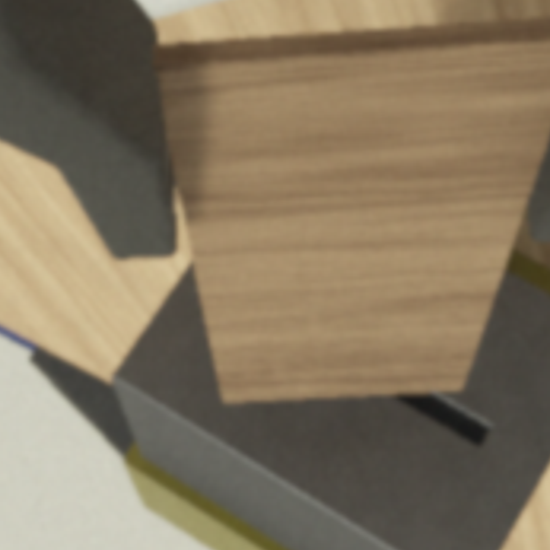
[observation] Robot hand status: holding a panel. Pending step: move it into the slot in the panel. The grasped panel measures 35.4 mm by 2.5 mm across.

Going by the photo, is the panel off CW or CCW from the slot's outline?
It's off 34.8° CCW.
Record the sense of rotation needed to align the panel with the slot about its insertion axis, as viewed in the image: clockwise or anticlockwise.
clockwise
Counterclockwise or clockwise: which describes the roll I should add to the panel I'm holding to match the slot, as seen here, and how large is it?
Clockwise, 34.8°.
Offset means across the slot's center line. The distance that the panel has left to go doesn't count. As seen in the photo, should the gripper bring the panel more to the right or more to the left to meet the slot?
It should bring it more to the right.
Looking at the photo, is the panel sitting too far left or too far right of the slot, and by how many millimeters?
Too far left, 5.5 mm
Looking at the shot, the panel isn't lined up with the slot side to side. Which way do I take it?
Right
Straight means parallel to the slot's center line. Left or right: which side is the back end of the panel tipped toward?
Left
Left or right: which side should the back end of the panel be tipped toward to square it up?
Right
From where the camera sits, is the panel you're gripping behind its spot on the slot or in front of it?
In front
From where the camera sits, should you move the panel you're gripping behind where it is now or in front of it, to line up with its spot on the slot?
Behind
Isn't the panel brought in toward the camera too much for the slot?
Yes
